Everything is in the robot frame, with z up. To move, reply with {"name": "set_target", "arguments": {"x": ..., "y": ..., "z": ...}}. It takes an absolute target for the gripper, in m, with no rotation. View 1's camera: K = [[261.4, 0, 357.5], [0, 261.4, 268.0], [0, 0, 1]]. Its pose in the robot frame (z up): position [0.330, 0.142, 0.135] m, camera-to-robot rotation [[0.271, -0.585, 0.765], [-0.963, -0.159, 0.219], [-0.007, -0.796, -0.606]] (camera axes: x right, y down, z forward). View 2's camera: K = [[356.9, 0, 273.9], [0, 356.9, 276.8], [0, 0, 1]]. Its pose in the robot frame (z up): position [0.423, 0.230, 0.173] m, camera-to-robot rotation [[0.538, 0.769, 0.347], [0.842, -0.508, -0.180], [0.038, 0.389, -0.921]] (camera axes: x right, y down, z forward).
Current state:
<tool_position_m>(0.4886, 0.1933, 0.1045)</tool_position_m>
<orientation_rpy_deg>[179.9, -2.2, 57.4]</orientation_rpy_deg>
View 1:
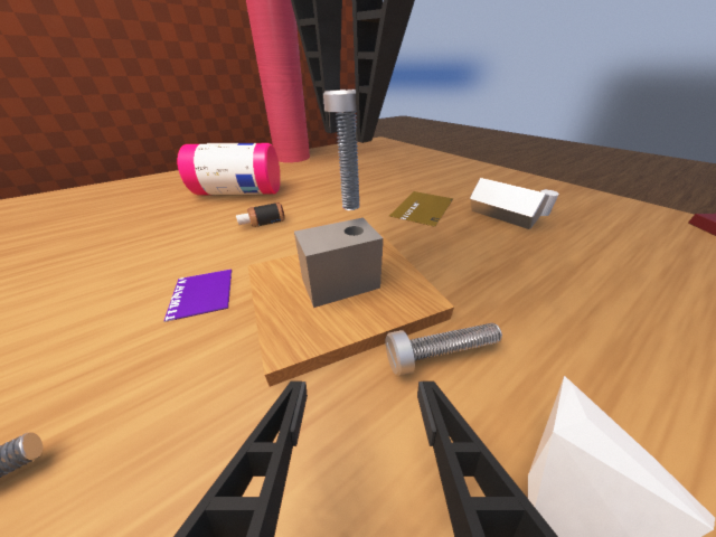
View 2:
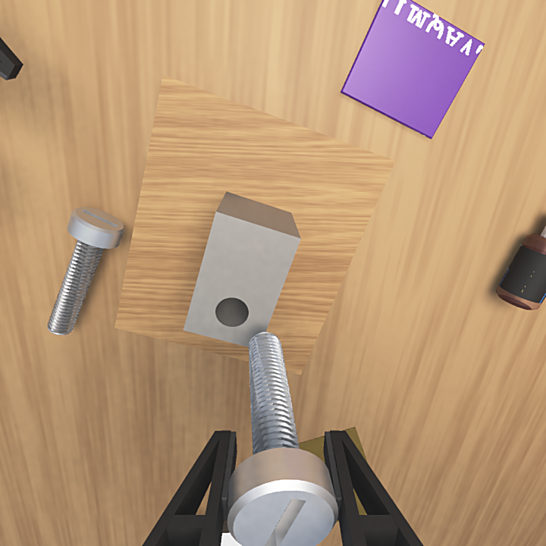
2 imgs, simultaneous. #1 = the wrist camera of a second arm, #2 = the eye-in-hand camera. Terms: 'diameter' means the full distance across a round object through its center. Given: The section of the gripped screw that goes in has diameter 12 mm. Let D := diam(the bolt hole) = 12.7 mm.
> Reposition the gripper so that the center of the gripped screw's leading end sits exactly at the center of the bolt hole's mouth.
{"name": "set_target", "arguments": {"x": 0.4749, "y": 0.1875, "z": 0.0950}}
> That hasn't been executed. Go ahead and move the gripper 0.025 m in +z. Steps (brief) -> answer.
Now at (0.4886, 0.1933, 0.1045)
Move by (0.0000, 0.0000, 0.0250)
x: 0.4886 + 0.0000 = 0.4886
y: 0.1933 + 0.0000 = 0.1933
z: 0.1045 + 0.0250 = 0.1295
Final answer: {"name": "set_target", "arguments": {"x": 0.4886, "y": 0.1933, "z": 0.1295}}
